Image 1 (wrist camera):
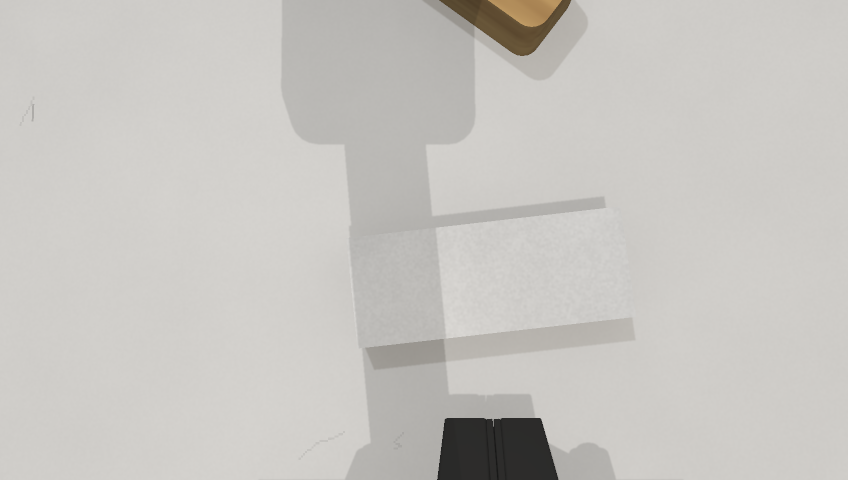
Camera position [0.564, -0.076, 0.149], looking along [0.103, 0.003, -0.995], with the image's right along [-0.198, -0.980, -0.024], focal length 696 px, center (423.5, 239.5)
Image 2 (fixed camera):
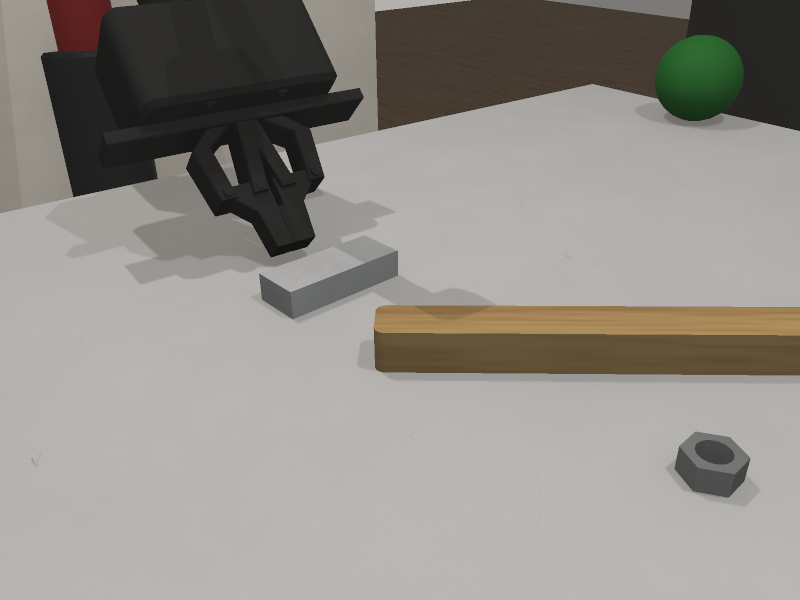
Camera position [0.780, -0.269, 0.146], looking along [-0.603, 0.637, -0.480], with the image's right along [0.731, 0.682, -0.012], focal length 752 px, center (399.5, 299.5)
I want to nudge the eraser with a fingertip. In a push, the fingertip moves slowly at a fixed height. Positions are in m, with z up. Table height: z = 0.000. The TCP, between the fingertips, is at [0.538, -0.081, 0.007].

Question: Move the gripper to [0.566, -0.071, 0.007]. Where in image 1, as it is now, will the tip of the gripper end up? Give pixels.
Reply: [416, 304]

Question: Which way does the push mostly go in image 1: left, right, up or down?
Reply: up

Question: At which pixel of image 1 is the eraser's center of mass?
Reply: [487, 278]

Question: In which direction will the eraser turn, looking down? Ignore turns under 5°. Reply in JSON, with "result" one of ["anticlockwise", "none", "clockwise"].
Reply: {"result": "clockwise"}

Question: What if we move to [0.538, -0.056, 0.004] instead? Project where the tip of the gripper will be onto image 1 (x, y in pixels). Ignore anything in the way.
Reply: [372, 458]

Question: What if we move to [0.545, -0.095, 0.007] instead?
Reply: [552, 388]

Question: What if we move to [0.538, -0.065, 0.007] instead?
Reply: [411, 454]
